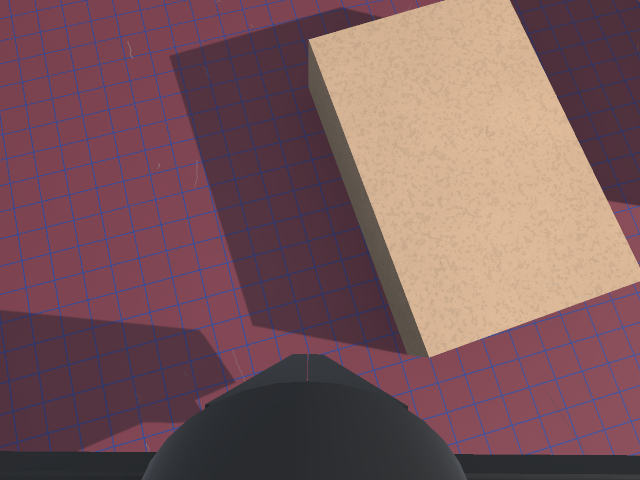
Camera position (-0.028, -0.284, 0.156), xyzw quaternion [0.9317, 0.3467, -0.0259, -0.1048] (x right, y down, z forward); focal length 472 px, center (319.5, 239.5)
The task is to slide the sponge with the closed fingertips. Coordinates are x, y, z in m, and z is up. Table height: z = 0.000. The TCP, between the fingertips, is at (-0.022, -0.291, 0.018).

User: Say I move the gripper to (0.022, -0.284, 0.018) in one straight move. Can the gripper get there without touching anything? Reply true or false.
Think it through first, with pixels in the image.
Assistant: Path of the gripper's tip: (307, 378) to (448, 466)
Height above the table: 0.018 m to 0.018 m
Nothing is in the way.
Answer: true
